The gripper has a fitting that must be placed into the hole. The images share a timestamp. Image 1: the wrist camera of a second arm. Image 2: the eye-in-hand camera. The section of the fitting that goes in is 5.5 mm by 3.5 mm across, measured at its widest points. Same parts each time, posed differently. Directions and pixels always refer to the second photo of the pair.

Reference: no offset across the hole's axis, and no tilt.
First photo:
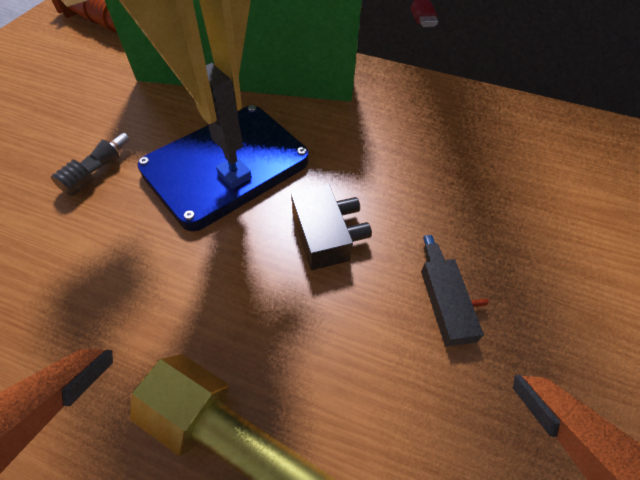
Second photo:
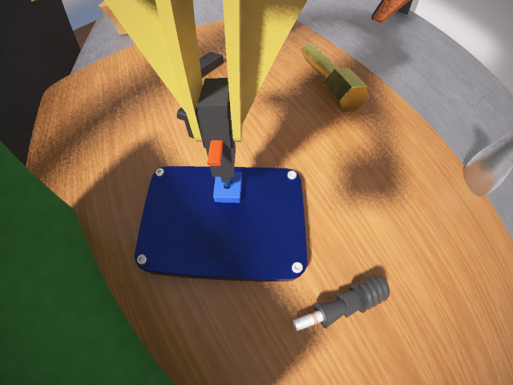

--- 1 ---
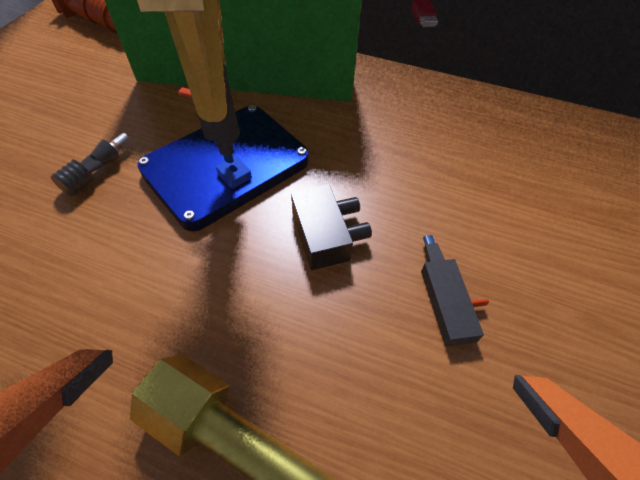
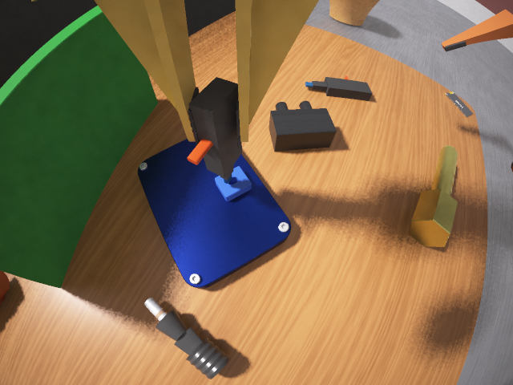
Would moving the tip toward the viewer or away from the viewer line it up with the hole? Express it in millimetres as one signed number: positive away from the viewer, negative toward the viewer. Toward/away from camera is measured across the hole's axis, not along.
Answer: 1.1
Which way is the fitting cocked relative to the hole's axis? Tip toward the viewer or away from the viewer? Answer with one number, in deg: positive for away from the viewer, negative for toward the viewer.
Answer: 2
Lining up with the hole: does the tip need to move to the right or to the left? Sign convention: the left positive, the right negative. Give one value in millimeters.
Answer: -2.5
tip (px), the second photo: x=228, y=179

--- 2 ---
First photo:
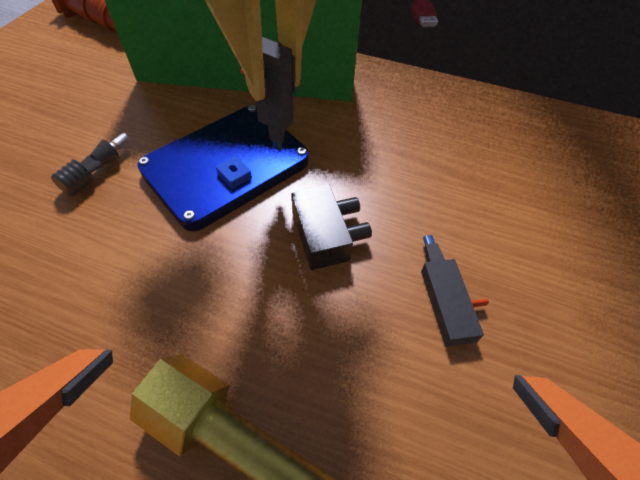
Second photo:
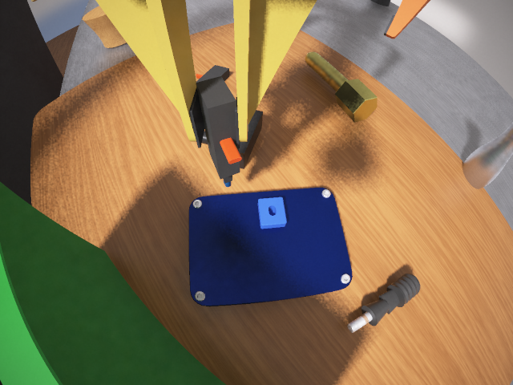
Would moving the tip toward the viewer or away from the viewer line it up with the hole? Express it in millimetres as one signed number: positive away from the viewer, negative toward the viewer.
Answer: -10.2
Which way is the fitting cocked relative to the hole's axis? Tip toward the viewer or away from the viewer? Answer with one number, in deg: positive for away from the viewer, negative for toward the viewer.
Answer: -1
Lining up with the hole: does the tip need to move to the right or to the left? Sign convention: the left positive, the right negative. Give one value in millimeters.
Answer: -24.8
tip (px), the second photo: x=227, y=183
